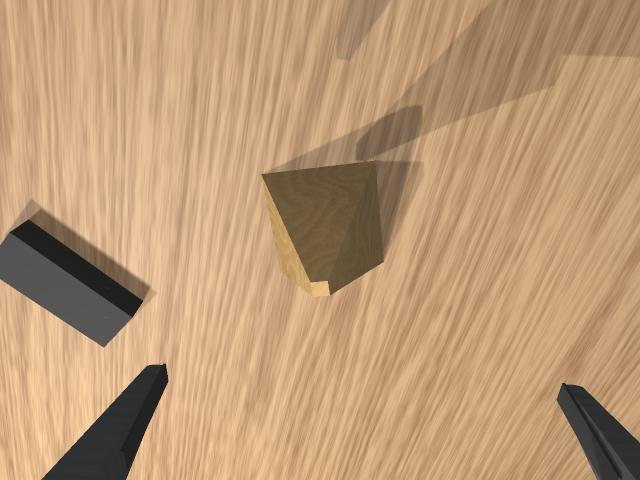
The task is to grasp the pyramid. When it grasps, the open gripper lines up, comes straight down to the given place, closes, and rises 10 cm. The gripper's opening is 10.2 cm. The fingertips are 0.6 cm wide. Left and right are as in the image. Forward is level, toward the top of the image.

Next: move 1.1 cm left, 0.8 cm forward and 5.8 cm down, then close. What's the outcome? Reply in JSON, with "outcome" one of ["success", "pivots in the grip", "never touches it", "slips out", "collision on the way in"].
{"outcome": "success"}

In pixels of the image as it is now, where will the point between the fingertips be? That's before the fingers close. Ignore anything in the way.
[324, 250]
